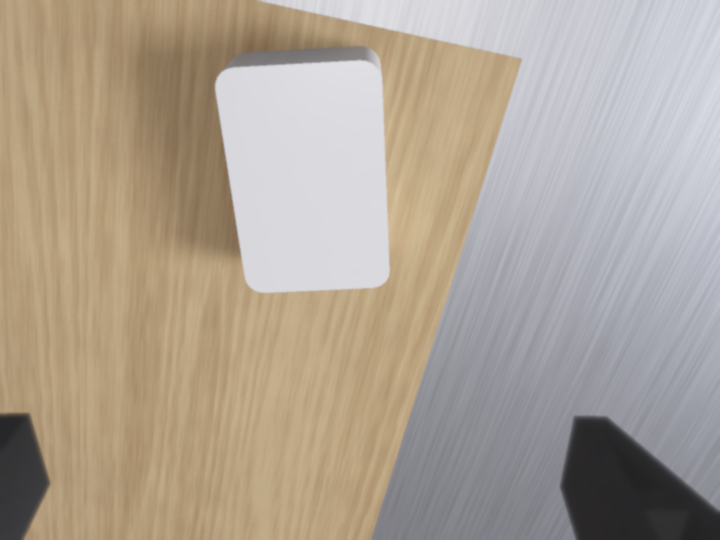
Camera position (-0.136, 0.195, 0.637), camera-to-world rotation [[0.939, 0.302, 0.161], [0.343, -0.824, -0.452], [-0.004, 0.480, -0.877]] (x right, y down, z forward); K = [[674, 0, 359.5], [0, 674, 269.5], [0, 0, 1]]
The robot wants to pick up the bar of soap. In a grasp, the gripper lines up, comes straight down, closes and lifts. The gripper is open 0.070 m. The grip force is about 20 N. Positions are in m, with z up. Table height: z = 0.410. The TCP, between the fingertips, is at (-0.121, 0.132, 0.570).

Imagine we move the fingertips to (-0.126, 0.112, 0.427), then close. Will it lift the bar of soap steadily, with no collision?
Yes.

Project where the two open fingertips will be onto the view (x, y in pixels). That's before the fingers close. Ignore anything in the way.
(198, 181) and (410, 182)

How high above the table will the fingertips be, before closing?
0.017 m

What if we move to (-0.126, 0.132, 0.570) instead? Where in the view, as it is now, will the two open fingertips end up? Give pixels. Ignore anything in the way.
(8, 441) and (538, 444)
